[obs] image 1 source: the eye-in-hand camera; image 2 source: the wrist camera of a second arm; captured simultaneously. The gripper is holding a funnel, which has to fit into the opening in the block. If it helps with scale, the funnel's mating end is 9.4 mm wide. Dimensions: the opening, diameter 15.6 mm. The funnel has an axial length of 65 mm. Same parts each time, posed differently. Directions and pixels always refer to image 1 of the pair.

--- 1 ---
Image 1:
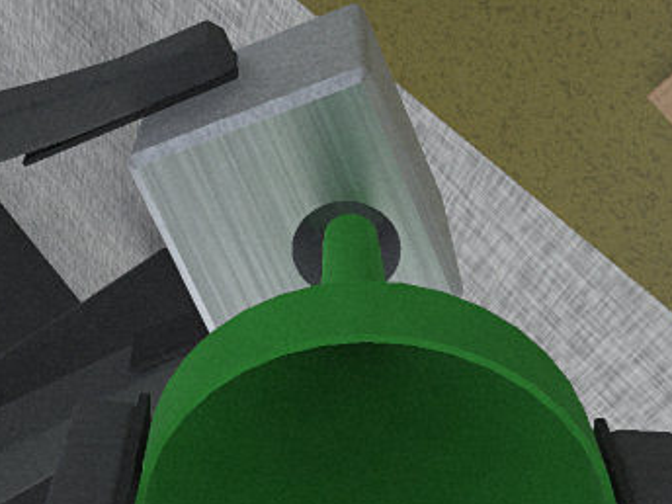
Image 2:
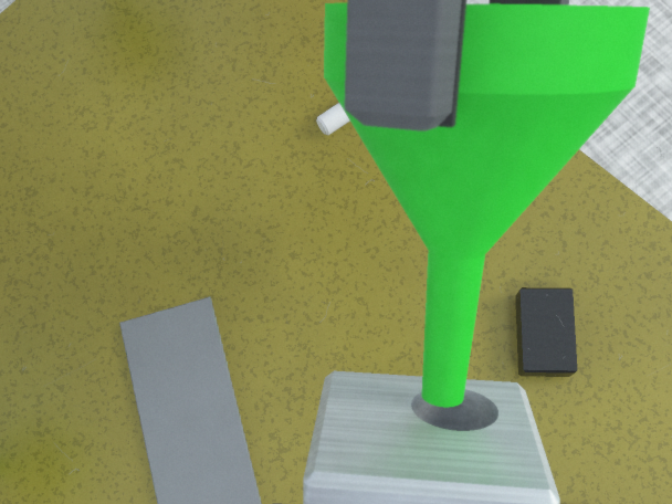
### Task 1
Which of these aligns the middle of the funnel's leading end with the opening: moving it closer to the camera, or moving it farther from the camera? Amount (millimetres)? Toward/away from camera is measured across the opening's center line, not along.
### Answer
2.6 mm farther
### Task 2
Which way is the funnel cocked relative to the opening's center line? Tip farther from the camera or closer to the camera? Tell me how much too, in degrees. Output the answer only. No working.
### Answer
0.0°
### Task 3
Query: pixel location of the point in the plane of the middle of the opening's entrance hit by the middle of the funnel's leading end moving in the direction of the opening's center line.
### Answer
(350, 233)

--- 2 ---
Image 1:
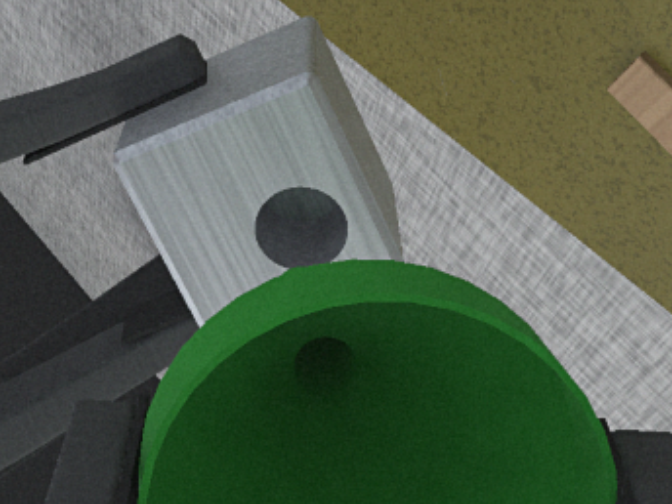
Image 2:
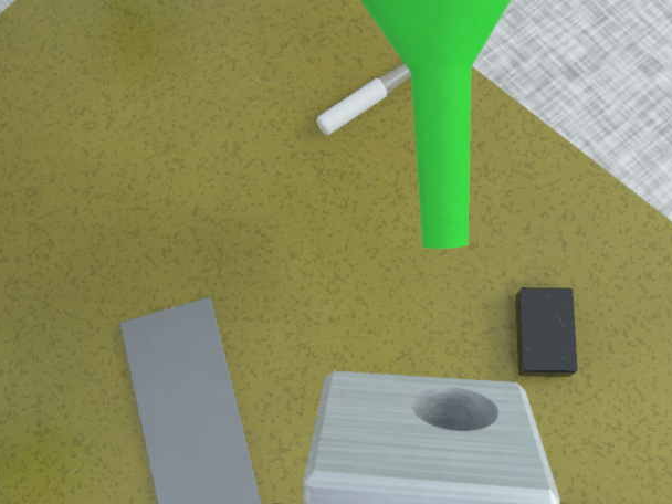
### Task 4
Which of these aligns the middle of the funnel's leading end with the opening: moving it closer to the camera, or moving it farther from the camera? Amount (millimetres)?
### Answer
4.6 mm farther
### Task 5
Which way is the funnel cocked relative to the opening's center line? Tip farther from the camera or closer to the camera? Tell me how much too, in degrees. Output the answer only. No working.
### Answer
9.5° farther
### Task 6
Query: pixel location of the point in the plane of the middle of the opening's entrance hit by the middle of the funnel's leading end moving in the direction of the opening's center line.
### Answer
(301, 204)

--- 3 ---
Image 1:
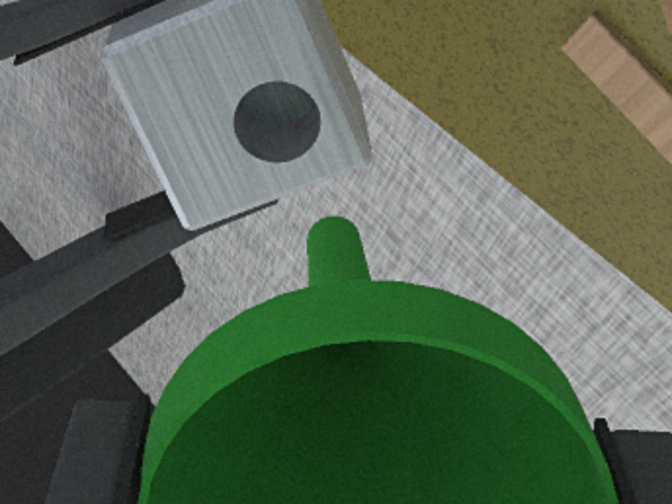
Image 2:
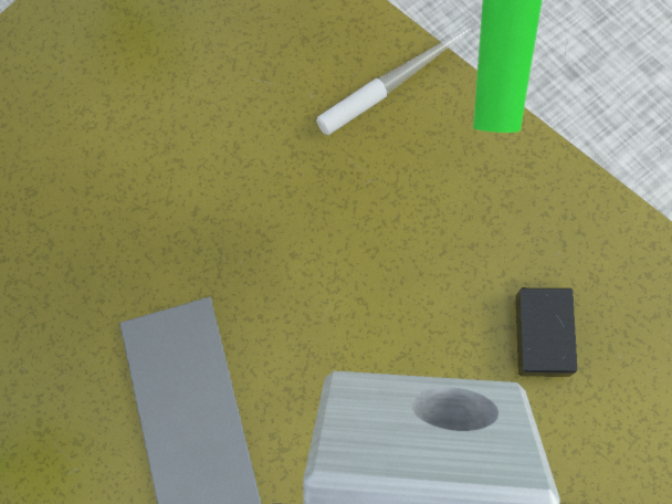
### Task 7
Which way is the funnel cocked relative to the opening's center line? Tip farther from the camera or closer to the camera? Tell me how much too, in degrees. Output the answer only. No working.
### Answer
0.2° closer
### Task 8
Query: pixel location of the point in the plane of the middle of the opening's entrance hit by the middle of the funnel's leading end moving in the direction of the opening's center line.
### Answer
(321, 121)
